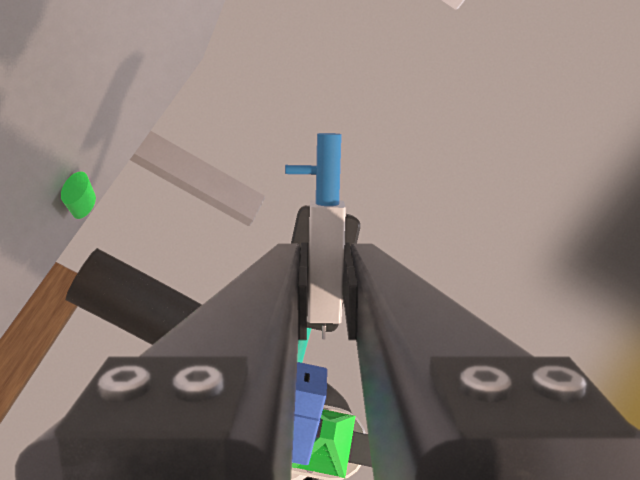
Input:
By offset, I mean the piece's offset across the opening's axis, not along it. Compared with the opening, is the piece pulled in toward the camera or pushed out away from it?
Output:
Pushed out
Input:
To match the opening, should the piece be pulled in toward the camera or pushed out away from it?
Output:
Pulled in
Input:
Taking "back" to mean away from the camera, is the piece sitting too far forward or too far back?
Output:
too far back
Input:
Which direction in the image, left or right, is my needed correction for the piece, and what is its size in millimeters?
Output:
Left, 1.9 mm
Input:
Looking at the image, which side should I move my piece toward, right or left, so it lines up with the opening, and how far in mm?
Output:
Left, 1.9 mm
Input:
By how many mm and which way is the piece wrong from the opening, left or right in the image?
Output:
1.9 mm right
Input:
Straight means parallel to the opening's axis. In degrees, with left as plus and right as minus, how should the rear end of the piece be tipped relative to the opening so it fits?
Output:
-11°
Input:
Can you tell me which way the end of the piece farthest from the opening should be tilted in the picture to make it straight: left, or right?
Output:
Right
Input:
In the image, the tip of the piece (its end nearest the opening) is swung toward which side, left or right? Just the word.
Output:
right
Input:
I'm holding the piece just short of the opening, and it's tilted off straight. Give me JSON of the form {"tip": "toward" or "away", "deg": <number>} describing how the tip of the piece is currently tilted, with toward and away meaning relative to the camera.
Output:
{"tip": "toward", "deg": 4}
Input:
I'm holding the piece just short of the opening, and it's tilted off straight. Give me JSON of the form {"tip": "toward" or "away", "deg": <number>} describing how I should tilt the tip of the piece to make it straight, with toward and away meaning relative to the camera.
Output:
{"tip": "away", "deg": 4}
